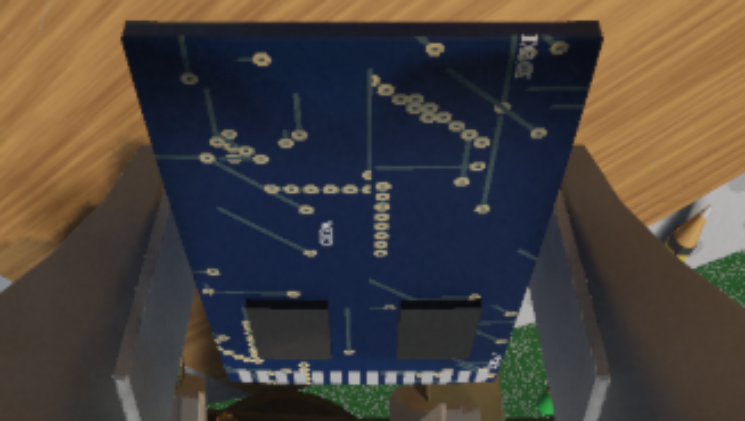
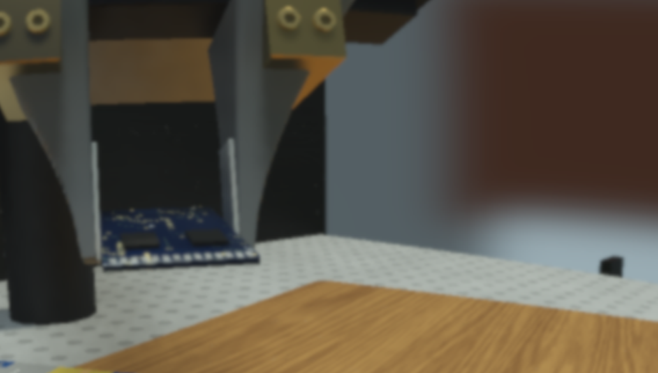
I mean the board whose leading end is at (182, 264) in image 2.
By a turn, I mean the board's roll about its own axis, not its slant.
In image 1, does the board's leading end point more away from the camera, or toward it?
away
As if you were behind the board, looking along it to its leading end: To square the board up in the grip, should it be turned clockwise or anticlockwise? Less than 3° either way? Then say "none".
none
